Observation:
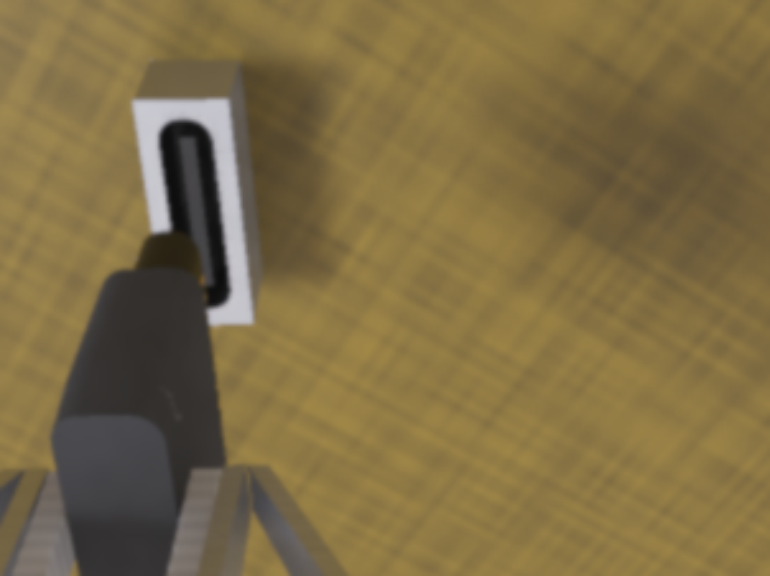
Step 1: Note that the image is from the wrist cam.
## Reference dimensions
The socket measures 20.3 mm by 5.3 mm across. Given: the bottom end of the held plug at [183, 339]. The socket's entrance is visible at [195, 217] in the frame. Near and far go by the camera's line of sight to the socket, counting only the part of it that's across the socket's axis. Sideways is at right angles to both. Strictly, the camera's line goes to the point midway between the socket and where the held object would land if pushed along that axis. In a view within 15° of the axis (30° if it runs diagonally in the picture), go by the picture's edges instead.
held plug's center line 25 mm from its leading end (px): [133, 525]
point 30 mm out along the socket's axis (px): [147, 381]
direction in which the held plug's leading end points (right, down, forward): [-0.02, -0.60, 0.80]
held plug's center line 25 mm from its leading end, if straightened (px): [133, 525]
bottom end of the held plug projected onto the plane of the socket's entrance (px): [224, 189]
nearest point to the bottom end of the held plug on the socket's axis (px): [150, 371]
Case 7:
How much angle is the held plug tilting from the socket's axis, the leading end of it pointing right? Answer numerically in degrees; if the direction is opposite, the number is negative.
0
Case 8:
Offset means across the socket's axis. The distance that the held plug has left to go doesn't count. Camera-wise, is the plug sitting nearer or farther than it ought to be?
nearer
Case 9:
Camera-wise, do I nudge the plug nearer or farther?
farther
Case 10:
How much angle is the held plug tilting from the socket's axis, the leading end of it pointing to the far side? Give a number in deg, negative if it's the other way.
0
